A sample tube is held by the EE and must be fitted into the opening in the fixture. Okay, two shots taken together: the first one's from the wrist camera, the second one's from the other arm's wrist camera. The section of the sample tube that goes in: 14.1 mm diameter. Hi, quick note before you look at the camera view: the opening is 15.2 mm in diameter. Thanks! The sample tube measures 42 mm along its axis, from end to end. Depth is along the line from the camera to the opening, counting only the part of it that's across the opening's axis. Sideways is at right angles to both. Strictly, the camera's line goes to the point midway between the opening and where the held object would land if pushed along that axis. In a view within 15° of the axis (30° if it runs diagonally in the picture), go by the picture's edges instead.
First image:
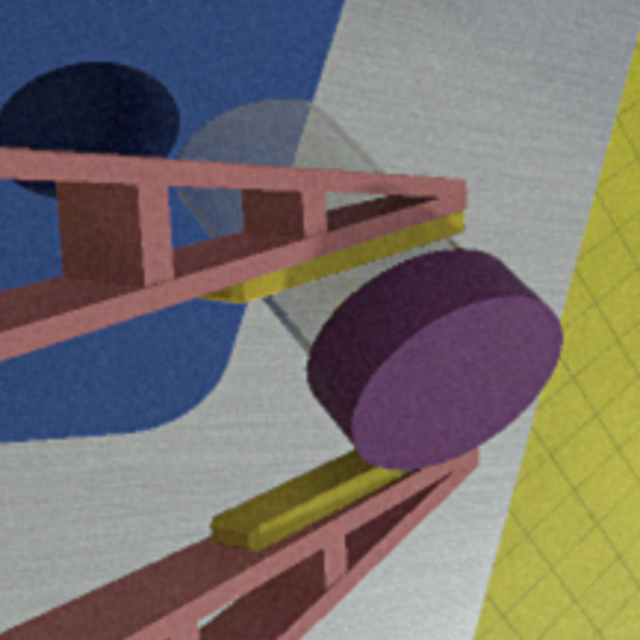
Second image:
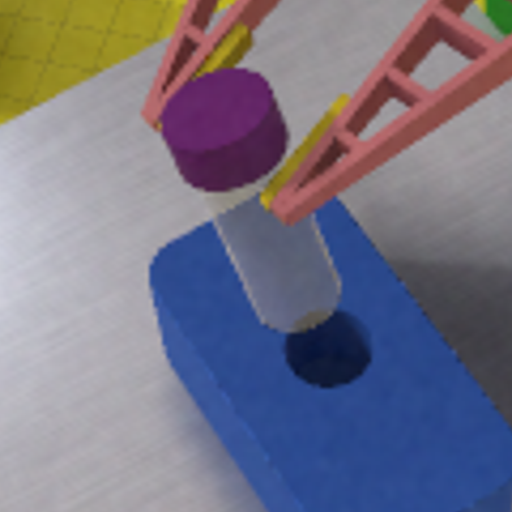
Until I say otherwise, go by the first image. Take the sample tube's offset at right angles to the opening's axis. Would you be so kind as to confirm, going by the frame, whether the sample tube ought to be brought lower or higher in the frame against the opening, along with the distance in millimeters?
Lower, 2.8 mm

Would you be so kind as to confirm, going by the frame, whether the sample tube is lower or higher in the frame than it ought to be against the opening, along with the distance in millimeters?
Higher, 2.8 mm

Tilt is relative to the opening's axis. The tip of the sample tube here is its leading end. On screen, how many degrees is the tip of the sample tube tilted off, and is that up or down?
17°, up

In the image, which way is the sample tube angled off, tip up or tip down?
Tip up

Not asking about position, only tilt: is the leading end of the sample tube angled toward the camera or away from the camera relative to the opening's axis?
Toward

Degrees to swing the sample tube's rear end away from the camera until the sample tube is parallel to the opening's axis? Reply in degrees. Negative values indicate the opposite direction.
-10

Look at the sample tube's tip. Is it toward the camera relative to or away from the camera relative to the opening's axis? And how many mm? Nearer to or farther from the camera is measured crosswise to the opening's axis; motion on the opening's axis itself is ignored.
5.1 mm away

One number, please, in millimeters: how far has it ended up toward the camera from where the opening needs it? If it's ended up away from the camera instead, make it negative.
-5.1 mm
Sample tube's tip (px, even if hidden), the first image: (257, 154)
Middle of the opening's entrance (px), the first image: (90, 130)
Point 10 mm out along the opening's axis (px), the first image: (127, 142)
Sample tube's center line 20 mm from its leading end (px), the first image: (346, 252)
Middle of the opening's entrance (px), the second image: (328, 347)
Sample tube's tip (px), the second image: (300, 301)
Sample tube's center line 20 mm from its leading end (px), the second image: (262, 215)
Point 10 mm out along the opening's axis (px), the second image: (327, 320)
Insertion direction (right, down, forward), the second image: [0.02, 0.42, 0.91]
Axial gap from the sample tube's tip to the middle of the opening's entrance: 24.7 mm
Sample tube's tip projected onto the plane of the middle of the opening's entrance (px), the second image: (305, 370)
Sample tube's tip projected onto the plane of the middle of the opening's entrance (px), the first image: (159, 124)

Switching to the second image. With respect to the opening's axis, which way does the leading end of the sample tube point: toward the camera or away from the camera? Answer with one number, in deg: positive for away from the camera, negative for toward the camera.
-15

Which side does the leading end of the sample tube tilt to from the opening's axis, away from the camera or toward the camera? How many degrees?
15° toward

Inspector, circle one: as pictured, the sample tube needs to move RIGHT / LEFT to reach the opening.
Right

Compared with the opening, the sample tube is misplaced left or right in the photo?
Left
